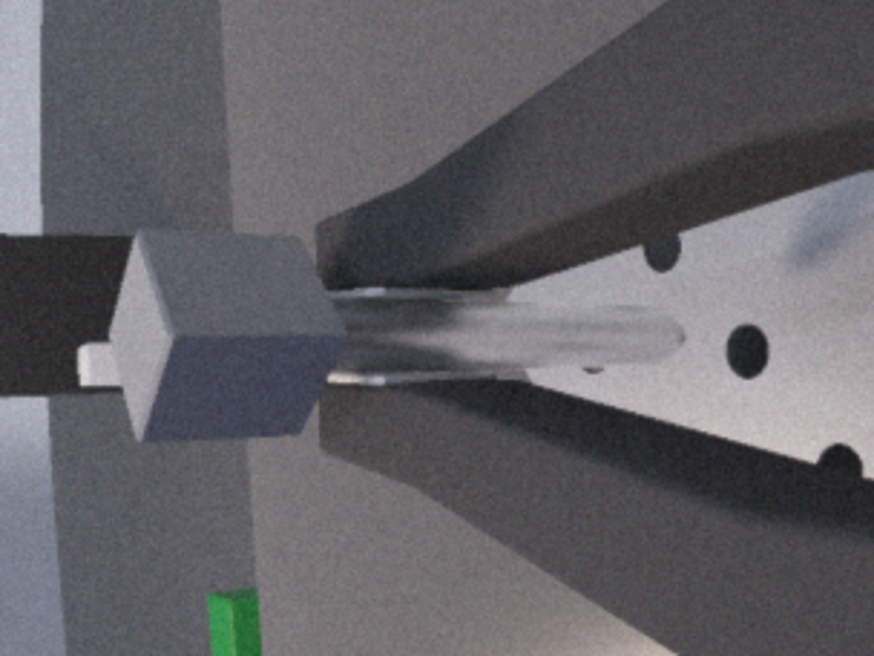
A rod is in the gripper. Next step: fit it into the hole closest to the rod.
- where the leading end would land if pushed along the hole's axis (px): [733, 333]
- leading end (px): [676, 335]
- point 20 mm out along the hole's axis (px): [668, 355]

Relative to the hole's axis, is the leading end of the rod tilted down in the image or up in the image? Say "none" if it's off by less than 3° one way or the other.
none

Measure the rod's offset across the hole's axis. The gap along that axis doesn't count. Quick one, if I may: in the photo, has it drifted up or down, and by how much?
Up, 2.9 mm

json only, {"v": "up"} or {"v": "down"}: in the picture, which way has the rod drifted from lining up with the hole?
{"v": "up"}

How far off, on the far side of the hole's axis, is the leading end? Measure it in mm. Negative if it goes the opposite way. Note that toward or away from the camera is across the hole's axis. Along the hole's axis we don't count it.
2.6

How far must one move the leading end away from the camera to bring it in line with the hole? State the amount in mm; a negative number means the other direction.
-2.6
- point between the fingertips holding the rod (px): [374, 336]
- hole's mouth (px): [747, 351]
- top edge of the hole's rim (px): [746, 323]
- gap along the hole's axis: 14.9 mm
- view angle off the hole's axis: 35.4°
